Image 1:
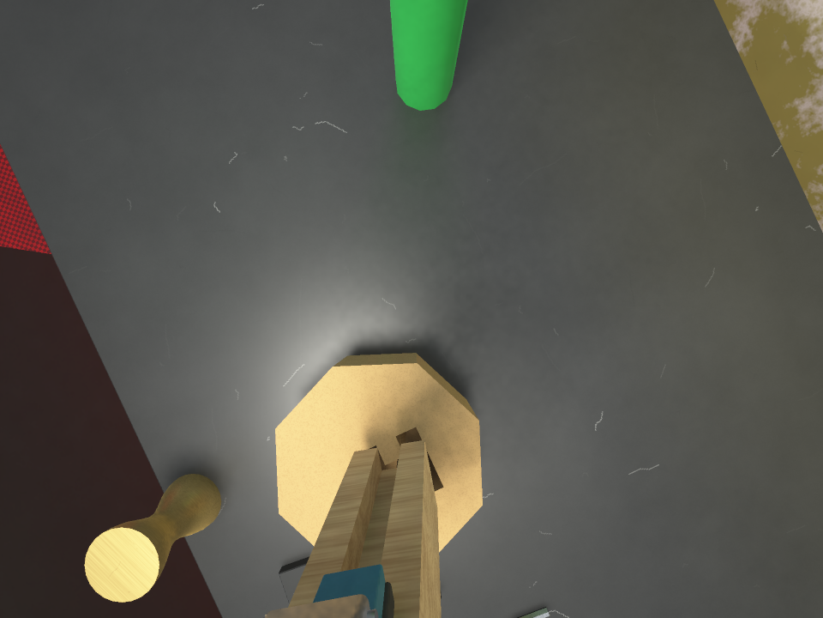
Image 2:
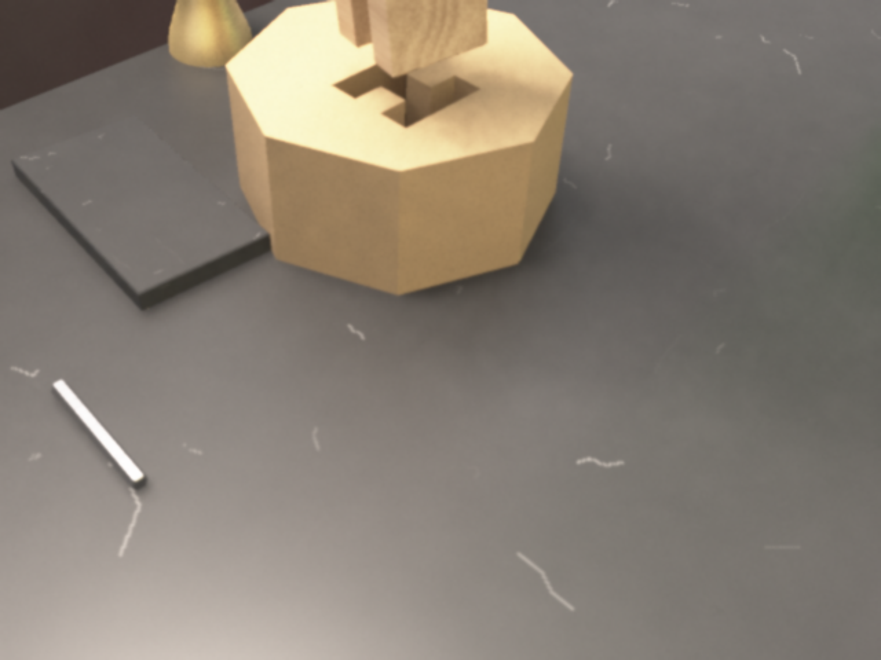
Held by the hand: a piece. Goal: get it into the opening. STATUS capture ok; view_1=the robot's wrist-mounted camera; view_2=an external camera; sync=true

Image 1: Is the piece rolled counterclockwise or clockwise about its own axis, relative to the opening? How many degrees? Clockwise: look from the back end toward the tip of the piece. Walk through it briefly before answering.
Across its tip, its midline runs from (363, 483) to (428, 473)
Matched to the opening, that would run from (366, 491) to (426, 465)
So it's rolled about 14° clockwise
Answer: Clockwise, 14°
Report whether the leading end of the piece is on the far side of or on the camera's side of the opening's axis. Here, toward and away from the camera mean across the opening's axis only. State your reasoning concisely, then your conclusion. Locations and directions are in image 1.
Image 1: tip at (396, 478), opening at (399, 471)
Image 2: tip at (412, 41), opening at (406, 86)
Let g be the gap along the axis, d the offset away from image 1's camera, and s the offset to the right in image 1
s ≈ -1.6 mm
In image 1 it looks 4.0 mm out along the axis: 0.38 g + 0.93 d + 0.01 s = 4.0
In image 2 it looks 15.9 mm out along the axis: 0.86 g - 0.14 d - 0.49 s = 15.9
Solving: g = 17.1 mm, d = -2.7 mm
Answer: Camera's side
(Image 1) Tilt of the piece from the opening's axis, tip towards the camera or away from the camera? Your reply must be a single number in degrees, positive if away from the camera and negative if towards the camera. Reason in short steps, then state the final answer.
If it were straight, the piece would be seen about 23° from end-on
It's seen about 28° from end-on
Its back end leans 28 - 23 = 5° away from the camera, so its tip points towards the camera
Answer: -5
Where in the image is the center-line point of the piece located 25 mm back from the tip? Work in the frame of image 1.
(391, 505)
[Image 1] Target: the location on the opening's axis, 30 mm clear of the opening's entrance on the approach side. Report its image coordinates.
(398, 494)
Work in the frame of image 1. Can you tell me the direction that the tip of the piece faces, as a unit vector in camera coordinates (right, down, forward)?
[0.05, -0.09, 1.00]
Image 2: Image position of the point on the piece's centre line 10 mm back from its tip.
(410, 14)
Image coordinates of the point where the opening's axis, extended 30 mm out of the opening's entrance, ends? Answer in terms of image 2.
(407, 10)
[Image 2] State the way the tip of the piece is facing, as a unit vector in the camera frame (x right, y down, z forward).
[0.05, 0.72, 0.69]
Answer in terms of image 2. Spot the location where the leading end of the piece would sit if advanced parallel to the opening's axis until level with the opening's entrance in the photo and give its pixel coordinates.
(411, 83)
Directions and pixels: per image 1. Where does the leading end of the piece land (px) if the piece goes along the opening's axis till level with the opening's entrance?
(397, 466)
